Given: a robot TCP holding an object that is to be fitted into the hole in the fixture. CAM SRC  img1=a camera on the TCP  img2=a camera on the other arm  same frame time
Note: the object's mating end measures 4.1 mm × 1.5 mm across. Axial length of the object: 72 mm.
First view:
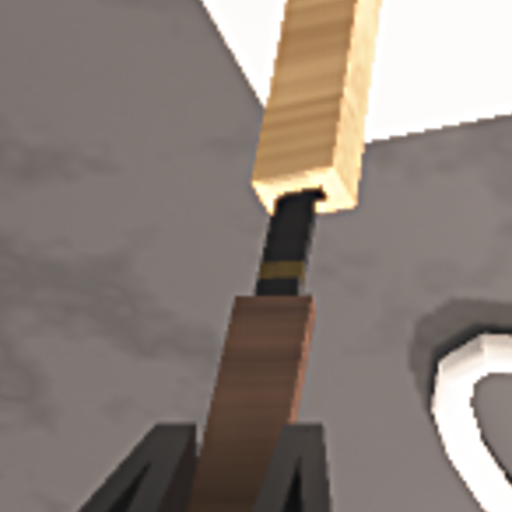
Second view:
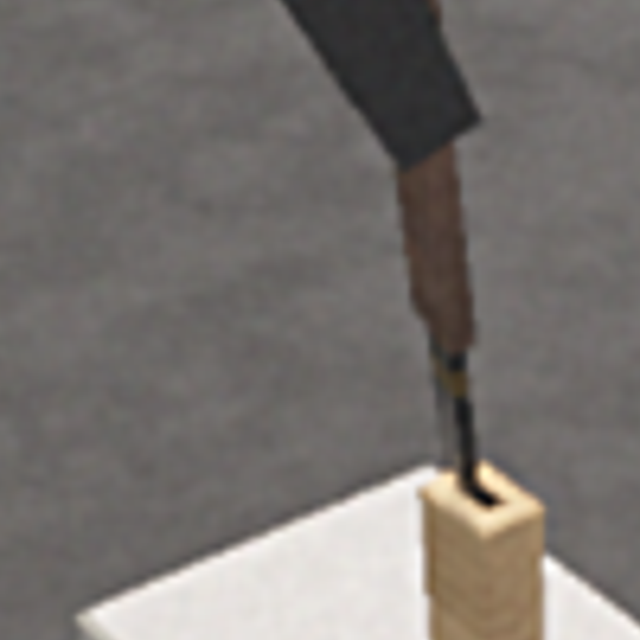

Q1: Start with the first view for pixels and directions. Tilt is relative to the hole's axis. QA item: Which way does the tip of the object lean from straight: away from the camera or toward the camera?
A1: The tip leans 3° away from the camera.

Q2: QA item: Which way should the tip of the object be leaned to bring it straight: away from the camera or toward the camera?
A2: The tip should be leaned 3° toward the camera.

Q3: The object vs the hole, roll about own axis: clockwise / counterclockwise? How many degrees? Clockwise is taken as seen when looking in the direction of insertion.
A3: Hard to tell from this view: somewhere between 29° clockwise and 0°. I'd look again from closer, or from another side.

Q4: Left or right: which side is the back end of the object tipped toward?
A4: Left

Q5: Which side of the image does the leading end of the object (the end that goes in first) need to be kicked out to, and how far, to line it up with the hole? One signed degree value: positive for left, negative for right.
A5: 2°

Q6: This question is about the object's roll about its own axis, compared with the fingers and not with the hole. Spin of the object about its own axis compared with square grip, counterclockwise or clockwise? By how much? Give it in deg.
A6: Can't tell exactly from this view: somewhere between 1° clockwise and 28° counterclockwise. I'd look again from closer, or from another side.
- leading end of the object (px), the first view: (296, 202)
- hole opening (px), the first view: (302, 197)
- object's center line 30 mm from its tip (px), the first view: (247, 444)
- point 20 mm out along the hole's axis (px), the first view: (277, 357)
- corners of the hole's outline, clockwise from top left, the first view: (277, 194), (321, 186), (328, 199), (285, 208)
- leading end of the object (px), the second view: (462, 477)
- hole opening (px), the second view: (479, 494)
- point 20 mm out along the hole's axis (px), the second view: (468, 265)
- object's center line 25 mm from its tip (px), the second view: (427, 189)
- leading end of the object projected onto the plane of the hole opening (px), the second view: (463, 499)
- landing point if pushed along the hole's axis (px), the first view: (299, 187)

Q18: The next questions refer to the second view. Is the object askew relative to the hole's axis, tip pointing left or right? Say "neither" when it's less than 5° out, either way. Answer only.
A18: neither

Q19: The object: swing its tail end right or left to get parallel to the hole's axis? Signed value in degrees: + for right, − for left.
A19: 3
